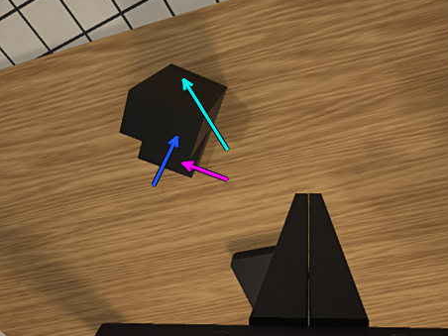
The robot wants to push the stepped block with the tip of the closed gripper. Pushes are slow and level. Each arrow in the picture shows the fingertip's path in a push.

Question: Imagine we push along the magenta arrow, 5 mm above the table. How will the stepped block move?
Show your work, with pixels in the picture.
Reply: The push goes from (226, 179) to (183, 163).
In the picture, it goes mostly left.
The center of mass is at (178, 118). Projected to the push's height, it's at (187, 109).
The push's line passes below the center of mass.
Pushing left, below the center of mass, turns it clockwise.
Answer: It slides, and turns clockwise by about 20° (seen from above).
